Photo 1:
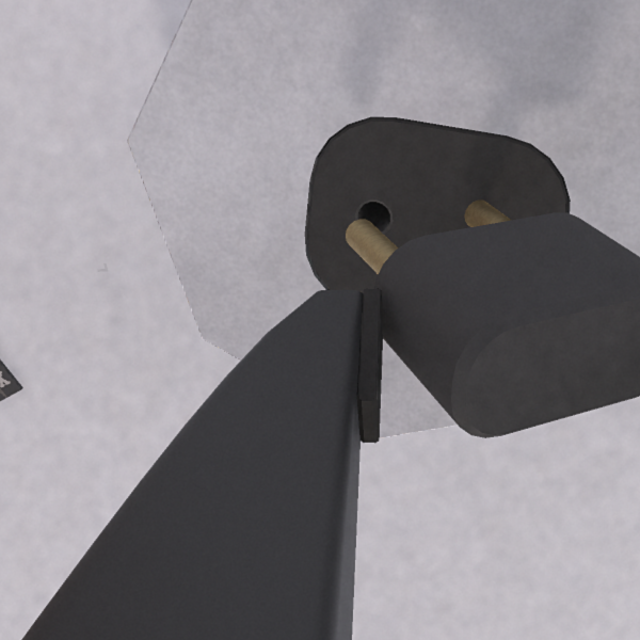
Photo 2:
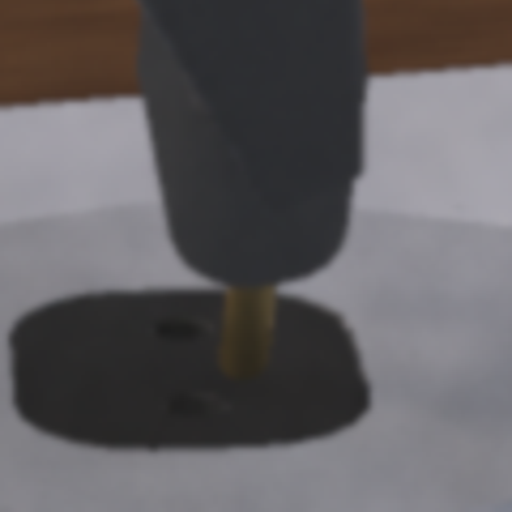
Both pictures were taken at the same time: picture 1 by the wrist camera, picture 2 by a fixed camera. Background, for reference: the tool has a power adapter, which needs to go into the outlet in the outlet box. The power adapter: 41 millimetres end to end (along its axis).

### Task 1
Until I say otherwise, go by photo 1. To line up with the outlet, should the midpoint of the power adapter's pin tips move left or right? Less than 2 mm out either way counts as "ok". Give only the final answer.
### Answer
Right
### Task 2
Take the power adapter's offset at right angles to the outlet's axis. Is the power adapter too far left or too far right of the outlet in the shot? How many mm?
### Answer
Left, 3 mm
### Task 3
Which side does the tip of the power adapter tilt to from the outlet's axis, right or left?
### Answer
Left
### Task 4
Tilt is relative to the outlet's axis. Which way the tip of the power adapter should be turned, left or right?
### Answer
It should be turned to the right.
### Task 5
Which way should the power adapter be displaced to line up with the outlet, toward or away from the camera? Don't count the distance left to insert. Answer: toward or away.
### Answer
away
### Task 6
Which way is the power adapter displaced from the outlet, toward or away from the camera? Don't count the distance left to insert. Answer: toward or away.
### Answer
toward
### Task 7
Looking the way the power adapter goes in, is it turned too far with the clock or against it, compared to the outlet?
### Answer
Against it
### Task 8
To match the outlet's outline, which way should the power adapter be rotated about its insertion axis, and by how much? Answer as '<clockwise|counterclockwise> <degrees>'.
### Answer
clockwise 7.1
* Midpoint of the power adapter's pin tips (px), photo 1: (418, 221)
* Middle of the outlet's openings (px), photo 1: (434, 228)
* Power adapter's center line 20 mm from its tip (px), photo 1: (487, 280)
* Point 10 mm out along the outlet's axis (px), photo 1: (428, 251)
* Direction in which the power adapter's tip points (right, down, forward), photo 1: [-0.44, -0.45, 0.78]
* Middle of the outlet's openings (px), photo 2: (188, 365)
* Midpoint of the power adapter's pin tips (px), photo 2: (226, 280)
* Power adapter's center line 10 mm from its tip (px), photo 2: (233, 212)
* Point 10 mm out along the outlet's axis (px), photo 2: (194, 261)
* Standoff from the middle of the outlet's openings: 7 mm
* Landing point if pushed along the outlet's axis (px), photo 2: (221, 355)
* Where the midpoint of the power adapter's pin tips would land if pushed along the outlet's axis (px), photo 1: (423, 206)
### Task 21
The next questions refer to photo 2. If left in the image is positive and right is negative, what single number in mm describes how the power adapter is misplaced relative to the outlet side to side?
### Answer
-3 mm
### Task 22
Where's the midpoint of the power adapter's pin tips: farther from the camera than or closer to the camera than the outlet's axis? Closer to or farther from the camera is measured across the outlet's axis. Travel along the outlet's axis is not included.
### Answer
Farther
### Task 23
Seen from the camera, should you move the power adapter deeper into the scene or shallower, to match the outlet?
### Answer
Shallower
